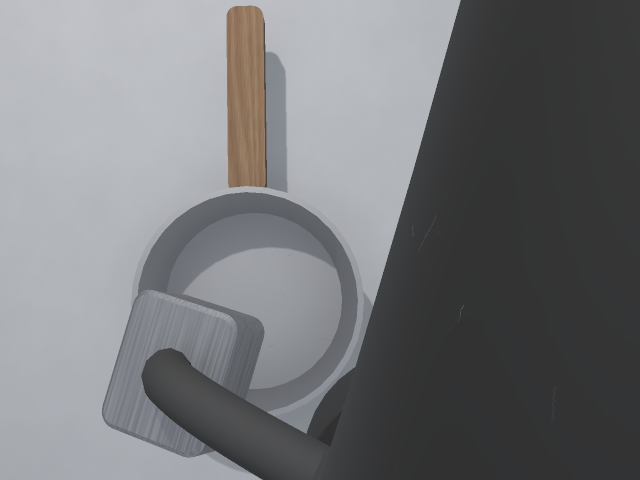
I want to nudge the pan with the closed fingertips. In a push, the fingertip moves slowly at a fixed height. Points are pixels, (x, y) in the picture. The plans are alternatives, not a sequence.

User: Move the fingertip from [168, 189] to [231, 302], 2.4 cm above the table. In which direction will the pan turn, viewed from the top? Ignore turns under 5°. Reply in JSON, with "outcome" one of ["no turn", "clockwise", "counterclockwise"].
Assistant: {"outcome": "counterclockwise"}

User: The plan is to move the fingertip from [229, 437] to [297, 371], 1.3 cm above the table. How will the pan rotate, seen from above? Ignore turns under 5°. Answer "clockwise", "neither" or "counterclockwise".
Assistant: counterclockwise

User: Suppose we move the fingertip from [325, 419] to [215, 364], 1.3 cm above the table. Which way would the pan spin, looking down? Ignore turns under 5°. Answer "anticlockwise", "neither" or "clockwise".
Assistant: clockwise

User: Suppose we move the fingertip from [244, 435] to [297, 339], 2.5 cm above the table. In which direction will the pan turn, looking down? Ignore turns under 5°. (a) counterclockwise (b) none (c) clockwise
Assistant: a

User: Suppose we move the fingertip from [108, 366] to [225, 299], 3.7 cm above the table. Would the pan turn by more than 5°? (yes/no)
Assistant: no

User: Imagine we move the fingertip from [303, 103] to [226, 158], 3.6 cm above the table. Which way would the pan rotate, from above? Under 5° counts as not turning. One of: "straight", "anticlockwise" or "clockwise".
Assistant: anticlockwise

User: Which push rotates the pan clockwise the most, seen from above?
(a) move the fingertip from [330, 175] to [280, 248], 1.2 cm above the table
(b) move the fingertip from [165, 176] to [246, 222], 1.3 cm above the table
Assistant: (b)

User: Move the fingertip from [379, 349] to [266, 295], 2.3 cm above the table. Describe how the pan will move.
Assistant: It slides along with almost no turn.
